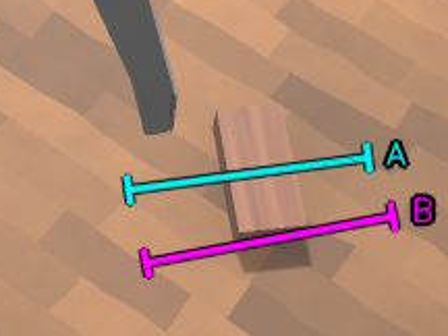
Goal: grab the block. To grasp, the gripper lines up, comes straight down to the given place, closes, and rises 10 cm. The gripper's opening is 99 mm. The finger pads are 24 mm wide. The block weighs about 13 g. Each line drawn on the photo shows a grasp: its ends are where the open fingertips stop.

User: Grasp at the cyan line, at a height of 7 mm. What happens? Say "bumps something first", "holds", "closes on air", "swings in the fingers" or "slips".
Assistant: holds
